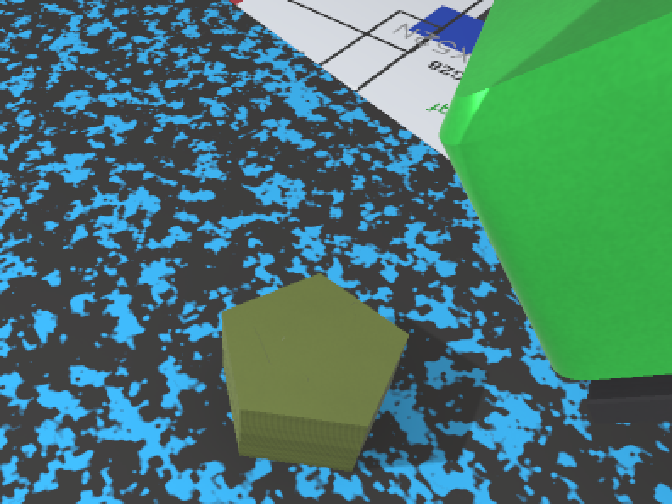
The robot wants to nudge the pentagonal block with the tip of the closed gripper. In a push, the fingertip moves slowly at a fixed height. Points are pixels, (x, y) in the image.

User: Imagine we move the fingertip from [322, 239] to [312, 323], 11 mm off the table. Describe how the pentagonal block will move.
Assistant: It slides along with almost no turn.
